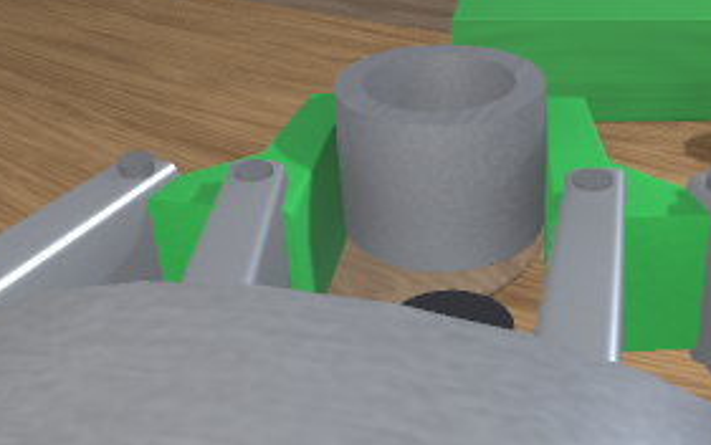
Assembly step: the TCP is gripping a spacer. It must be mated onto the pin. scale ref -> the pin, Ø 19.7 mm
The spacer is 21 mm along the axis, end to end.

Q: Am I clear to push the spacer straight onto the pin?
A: Yes. It's lined up and straight, so slide it straight on.

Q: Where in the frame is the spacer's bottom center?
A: [444, 218]

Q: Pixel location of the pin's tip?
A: [449, 326]

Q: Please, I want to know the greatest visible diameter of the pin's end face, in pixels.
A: 130 px

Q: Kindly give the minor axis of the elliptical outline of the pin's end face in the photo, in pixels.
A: 77 px

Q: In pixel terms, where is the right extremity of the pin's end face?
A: [514, 323]

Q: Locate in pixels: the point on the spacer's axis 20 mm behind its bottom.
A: [439, 90]

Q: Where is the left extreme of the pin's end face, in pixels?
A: [384, 328]

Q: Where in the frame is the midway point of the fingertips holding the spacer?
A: [447, 156]

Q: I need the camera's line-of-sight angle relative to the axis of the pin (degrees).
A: 52°

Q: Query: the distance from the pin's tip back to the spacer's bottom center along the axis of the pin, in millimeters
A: 19.8 mm

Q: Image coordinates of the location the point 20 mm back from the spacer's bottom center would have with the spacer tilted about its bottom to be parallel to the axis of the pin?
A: [439, 90]

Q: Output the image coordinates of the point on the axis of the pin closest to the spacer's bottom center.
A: [443, 218]

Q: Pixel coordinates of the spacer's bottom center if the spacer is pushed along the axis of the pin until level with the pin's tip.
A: [450, 326]
